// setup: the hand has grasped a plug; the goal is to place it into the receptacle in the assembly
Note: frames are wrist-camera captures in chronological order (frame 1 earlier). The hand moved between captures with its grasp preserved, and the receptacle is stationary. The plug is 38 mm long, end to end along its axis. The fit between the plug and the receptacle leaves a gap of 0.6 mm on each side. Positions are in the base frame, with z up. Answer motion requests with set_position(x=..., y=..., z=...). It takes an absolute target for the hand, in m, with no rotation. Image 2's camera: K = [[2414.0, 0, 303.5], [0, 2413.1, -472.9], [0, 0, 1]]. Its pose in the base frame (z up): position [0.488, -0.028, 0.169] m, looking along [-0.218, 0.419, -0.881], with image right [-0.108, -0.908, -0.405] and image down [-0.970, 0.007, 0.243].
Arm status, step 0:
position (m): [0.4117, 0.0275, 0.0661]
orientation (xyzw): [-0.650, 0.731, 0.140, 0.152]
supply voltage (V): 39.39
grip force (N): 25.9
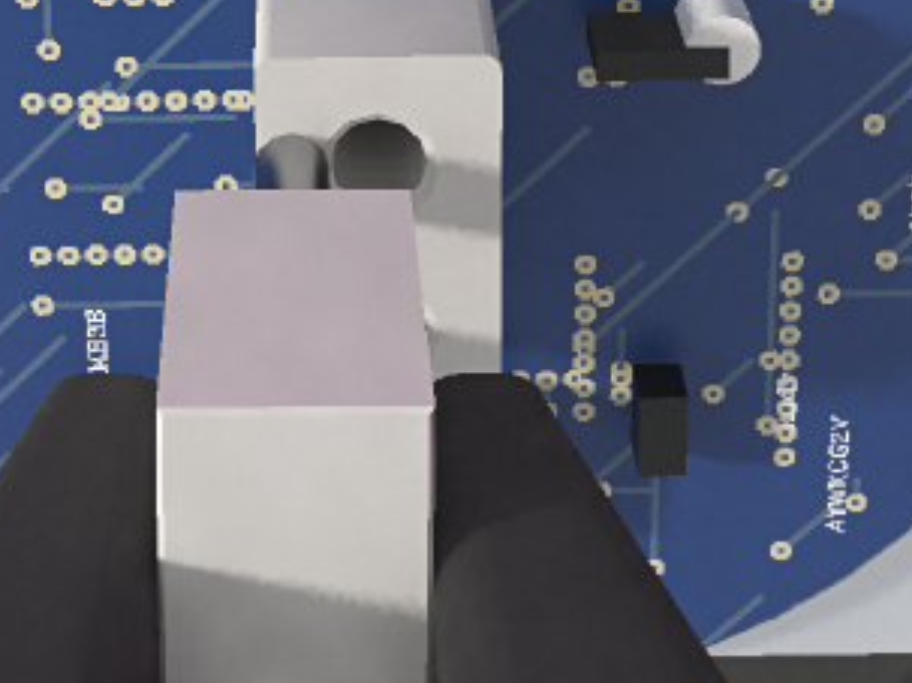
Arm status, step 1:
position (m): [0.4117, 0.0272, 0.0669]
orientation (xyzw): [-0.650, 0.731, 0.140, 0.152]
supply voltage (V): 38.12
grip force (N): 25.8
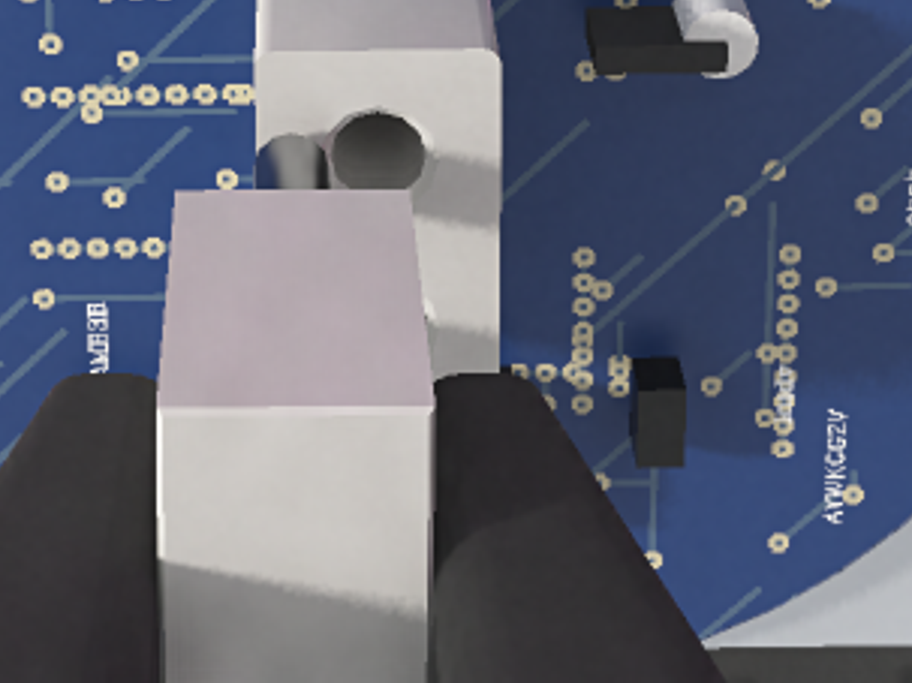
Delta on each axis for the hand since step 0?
[0.0000, -0.0003, 0.0008]
